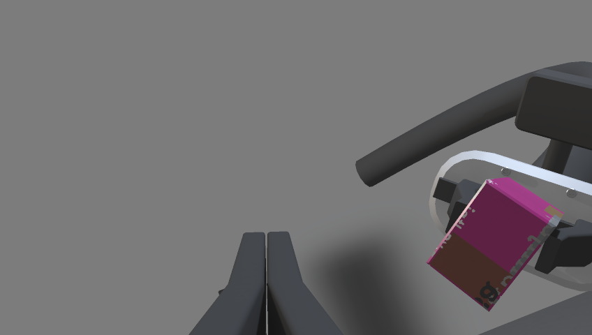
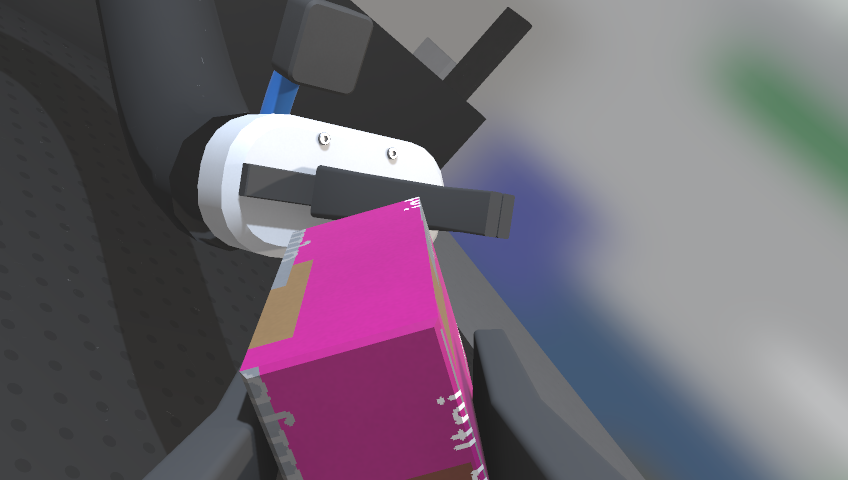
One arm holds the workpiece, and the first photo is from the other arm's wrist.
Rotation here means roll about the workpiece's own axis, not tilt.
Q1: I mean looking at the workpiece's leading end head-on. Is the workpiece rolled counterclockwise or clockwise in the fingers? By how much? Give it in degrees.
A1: 15 degrees clockwise
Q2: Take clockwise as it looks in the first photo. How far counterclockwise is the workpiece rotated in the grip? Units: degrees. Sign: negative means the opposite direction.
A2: -15
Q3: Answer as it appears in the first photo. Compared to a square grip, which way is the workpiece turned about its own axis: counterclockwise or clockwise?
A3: clockwise
